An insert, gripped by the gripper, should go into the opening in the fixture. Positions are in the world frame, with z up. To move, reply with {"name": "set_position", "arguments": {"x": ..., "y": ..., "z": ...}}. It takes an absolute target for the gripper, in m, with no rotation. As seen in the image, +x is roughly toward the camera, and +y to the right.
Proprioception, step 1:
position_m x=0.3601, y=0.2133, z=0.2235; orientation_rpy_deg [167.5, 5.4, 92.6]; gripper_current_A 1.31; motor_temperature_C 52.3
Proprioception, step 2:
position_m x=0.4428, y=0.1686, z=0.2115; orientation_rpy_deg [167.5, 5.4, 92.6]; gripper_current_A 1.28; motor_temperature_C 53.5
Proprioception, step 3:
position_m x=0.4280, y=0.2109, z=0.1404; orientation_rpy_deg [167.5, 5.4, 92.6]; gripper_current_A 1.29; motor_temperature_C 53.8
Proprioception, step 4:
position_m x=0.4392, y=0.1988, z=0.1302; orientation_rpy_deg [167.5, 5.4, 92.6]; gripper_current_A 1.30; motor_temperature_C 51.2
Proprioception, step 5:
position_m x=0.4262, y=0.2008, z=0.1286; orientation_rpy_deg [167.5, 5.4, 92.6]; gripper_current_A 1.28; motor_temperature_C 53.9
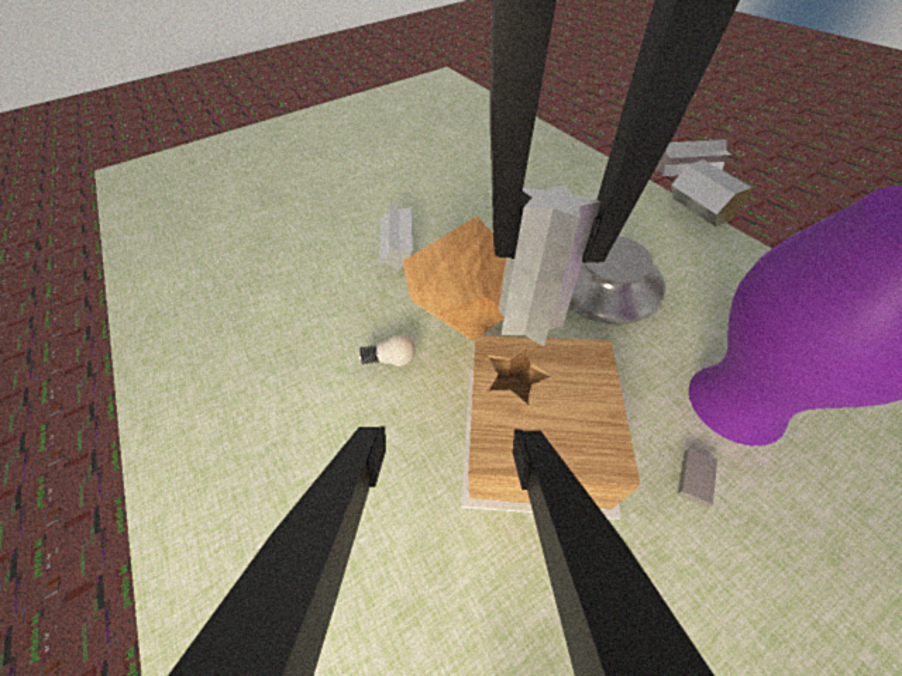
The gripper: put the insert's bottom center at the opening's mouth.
{"name": "set_position", "arguments": {"x": 0.4271, "y": 0.1991, "z": 0.0839}}
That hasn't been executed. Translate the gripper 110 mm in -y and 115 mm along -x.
{"name": "set_position", "arguments": {"x": 0.3112, "y": 0.0908, "z": 0.1286}}
